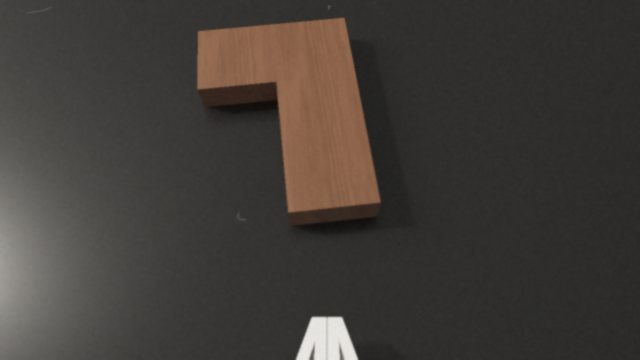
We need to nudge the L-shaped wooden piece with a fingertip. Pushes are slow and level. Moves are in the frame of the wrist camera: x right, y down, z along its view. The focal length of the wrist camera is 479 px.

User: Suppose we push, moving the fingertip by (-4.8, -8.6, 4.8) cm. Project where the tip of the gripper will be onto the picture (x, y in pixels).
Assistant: (195, 67)

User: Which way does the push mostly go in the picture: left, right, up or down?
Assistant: up

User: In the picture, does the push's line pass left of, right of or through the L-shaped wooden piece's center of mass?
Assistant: Left of it

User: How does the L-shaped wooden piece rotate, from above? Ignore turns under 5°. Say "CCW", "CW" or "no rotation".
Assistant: CW

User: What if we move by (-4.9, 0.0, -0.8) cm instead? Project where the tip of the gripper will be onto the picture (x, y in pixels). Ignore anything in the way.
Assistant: (135, 353)

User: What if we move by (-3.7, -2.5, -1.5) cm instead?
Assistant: (172, 258)
